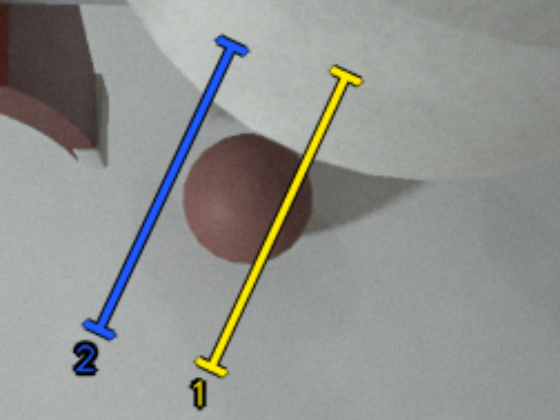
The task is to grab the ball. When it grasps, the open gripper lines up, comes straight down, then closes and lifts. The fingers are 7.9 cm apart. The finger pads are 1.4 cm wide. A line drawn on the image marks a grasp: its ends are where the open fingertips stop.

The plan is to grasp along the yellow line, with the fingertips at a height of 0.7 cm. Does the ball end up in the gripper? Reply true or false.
true
